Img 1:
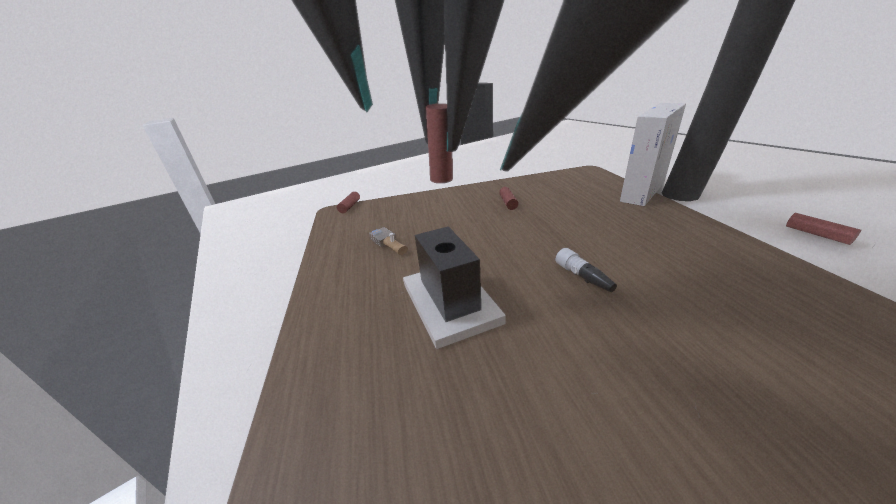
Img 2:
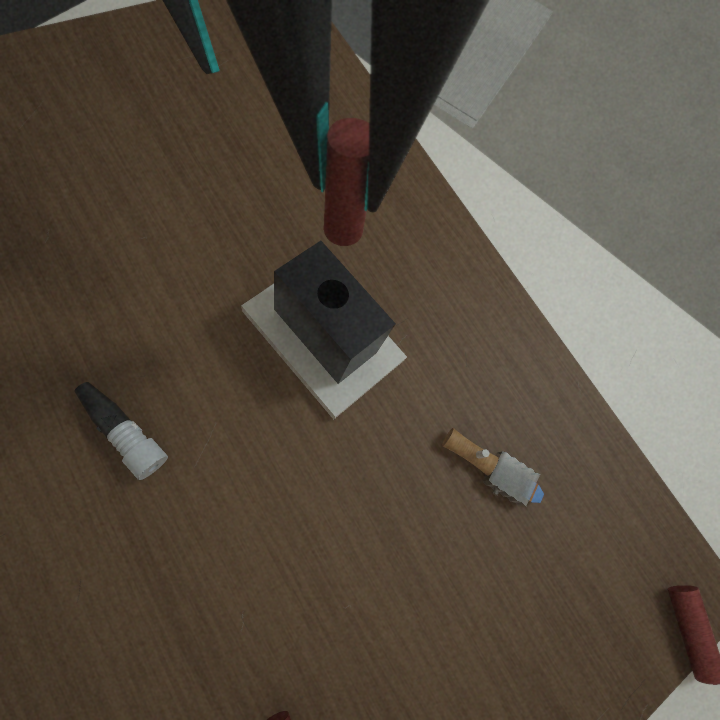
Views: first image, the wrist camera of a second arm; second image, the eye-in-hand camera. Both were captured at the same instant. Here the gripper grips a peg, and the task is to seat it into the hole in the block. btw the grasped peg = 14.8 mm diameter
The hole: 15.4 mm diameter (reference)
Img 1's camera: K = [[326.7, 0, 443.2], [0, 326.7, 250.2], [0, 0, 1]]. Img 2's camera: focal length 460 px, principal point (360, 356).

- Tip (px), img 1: (441, 178)
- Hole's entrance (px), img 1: (445, 247)
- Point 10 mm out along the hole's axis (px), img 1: (444, 235)
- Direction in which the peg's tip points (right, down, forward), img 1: [0.03, 0.82, 0.57]
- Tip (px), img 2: (343, 229)
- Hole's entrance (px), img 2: (333, 294)
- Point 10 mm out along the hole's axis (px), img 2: (335, 284)
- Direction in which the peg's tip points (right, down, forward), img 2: [-0.10, 0.35, 0.93]
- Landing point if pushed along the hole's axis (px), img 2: (328, 291)
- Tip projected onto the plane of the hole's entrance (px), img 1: (447, 248)
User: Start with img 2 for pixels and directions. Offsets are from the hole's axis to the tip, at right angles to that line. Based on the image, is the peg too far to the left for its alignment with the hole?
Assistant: Yes
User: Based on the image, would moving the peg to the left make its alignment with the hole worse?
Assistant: Yes
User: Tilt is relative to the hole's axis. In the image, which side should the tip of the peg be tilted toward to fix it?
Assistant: Left
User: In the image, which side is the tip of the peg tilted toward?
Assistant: Right
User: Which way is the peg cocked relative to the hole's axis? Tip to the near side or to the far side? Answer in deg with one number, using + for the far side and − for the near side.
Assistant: -1
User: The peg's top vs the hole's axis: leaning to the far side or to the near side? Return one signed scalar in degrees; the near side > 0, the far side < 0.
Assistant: -1
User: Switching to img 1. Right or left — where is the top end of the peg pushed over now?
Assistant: It is pushed over to the right.
